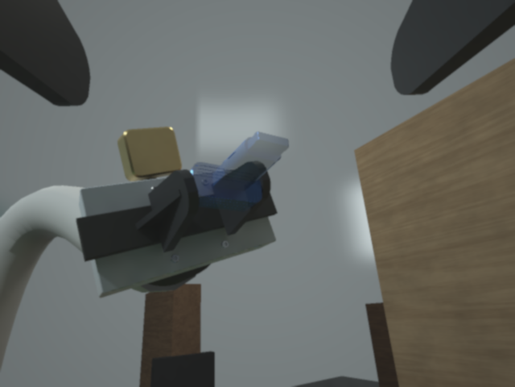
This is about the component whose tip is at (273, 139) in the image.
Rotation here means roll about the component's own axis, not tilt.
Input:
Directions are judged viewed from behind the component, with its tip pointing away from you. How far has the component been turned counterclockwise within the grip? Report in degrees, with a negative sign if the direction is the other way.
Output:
17
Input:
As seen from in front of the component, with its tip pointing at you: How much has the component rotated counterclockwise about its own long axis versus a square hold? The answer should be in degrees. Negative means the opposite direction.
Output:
-17
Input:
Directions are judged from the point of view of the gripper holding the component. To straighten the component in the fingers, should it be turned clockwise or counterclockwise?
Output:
clockwise
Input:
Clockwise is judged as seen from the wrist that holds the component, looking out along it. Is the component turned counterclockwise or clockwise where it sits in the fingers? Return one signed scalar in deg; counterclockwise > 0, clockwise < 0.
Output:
17
